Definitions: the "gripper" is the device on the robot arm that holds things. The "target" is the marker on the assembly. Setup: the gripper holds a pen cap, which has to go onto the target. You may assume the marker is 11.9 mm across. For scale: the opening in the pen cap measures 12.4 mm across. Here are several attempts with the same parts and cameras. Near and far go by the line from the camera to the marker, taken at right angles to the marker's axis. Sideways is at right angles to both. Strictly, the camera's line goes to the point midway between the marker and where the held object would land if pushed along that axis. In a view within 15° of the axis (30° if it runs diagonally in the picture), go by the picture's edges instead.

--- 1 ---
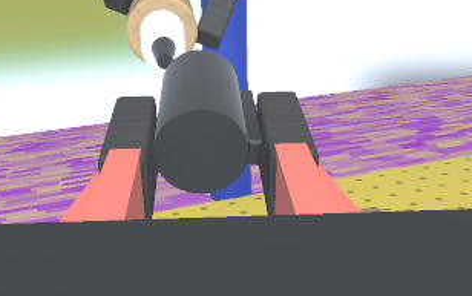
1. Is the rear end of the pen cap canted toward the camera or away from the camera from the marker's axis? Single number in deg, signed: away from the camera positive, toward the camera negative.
3
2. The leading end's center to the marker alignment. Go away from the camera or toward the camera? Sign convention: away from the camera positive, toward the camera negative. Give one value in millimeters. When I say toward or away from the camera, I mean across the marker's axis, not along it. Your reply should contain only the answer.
-4.2
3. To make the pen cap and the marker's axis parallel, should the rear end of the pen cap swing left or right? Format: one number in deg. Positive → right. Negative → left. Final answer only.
5
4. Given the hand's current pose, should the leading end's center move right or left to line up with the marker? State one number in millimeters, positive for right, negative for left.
-6.8
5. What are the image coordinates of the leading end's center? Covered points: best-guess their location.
(200,85)

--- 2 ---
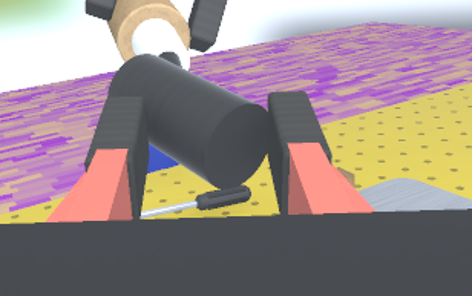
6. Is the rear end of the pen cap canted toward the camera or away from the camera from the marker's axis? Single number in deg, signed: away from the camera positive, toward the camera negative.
11
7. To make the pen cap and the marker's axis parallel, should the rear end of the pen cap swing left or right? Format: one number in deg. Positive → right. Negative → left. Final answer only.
-23
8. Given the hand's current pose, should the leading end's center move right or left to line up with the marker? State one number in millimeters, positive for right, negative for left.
8.3
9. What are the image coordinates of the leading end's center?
(140,91)

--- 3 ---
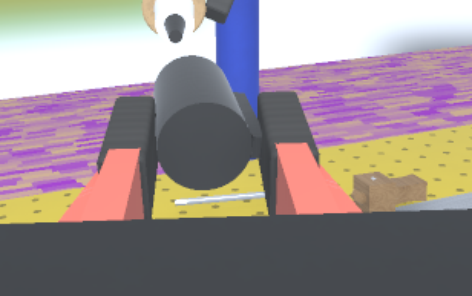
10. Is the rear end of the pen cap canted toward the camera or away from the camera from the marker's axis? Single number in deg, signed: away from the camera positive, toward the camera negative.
-4
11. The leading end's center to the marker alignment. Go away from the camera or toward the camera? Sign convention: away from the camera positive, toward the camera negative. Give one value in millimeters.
-3.4
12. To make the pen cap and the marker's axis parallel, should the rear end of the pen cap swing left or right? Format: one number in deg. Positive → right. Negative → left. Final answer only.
-2
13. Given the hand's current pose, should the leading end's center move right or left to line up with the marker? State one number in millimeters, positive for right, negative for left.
-2.6
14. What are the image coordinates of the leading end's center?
(191,91)

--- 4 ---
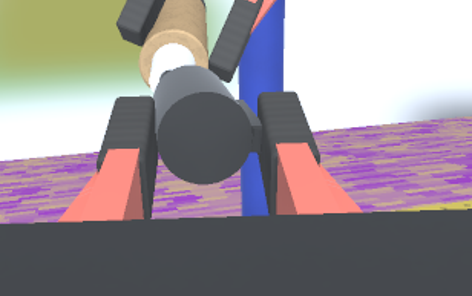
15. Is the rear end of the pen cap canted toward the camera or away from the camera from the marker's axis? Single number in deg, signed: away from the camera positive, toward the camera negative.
-7
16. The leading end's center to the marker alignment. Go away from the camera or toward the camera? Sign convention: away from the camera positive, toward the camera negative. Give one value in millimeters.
1.1
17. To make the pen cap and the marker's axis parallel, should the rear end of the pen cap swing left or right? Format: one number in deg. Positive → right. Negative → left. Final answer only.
-5
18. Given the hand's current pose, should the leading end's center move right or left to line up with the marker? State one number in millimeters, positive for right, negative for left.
-4.9
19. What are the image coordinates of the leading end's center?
(190,101)

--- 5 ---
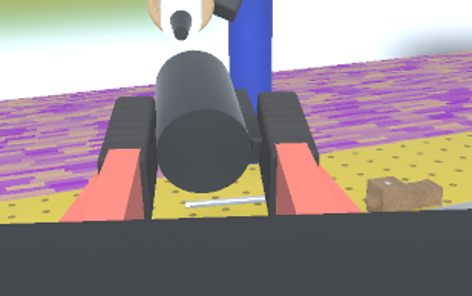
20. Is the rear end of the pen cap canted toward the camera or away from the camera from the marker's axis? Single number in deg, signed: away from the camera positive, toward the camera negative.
0
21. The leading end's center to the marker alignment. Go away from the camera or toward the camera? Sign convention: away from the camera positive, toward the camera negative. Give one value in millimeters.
-4.8
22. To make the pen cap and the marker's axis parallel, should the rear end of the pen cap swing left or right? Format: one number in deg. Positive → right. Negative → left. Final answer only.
-2
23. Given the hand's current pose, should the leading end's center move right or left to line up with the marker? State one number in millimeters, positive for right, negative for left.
-2.5
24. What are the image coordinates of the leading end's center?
(193,85)

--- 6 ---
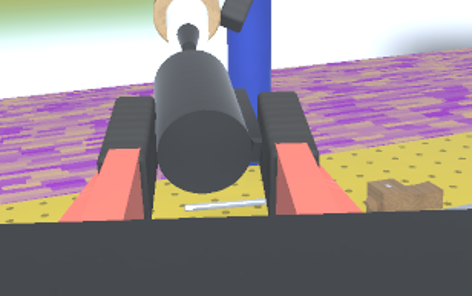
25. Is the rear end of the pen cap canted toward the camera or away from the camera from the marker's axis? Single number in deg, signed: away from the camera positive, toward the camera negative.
0
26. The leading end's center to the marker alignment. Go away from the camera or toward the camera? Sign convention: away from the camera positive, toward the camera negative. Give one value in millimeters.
-2.4
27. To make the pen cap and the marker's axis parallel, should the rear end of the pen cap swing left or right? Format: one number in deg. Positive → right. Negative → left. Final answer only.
-3
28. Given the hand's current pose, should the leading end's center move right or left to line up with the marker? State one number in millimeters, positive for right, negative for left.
-0.1
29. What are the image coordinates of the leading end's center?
(191,85)

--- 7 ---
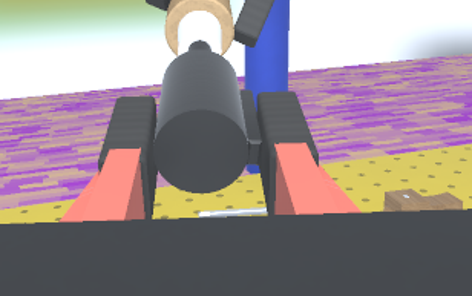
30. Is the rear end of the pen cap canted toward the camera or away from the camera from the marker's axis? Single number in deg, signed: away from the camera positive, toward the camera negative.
0
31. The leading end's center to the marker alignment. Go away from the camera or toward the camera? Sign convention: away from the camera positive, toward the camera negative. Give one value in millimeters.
0.0
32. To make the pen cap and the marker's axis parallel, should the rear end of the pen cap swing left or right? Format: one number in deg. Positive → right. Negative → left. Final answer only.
0
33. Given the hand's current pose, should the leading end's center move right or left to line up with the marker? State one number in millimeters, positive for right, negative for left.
0.0
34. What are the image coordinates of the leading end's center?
(200,85)

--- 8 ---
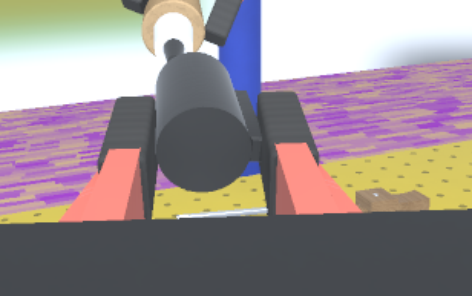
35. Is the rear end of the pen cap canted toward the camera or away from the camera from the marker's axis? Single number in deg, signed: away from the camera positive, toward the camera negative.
-1
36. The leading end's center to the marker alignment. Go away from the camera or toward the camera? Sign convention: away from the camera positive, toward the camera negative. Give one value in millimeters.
3.1
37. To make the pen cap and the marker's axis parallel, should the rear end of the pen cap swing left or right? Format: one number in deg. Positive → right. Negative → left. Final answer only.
-1
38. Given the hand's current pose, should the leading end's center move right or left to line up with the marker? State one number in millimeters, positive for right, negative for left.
-4.2
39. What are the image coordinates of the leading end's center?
(193,87)
